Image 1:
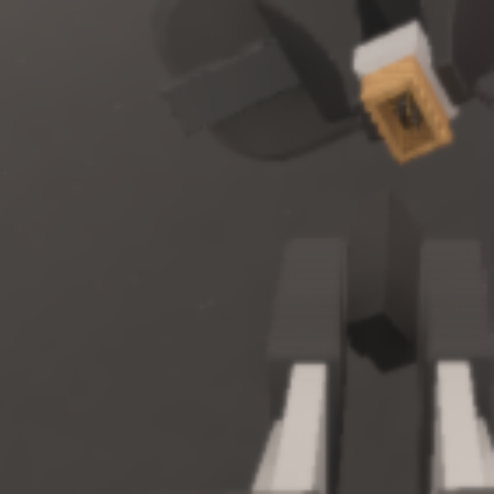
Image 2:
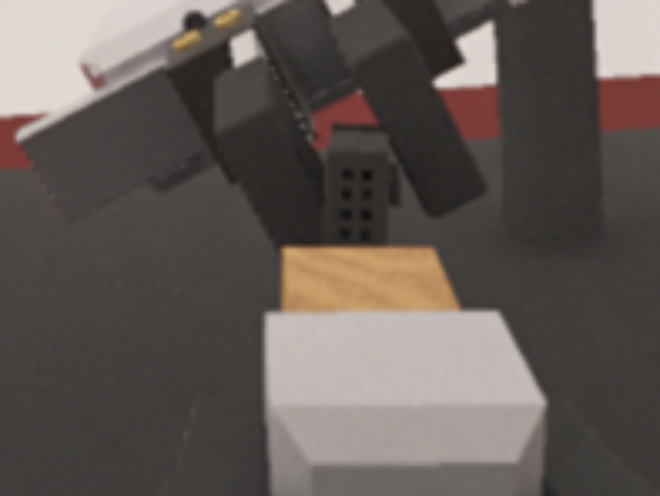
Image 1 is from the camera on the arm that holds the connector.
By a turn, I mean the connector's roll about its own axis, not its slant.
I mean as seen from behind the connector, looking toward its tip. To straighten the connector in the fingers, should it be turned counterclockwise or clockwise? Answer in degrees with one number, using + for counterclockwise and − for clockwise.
-30

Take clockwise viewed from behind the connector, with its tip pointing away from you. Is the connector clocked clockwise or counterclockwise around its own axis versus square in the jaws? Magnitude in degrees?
counterclockwise, 30°

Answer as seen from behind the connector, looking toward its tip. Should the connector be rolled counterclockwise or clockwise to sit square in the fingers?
clockwise
